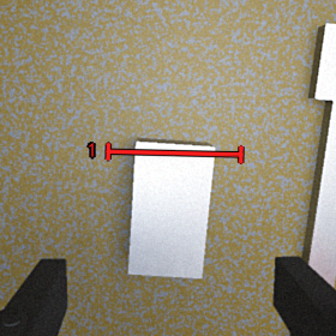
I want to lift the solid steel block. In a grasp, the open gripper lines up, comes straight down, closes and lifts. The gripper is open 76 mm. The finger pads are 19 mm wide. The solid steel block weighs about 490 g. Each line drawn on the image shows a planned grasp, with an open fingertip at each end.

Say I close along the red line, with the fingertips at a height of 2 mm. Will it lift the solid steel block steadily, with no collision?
Yes
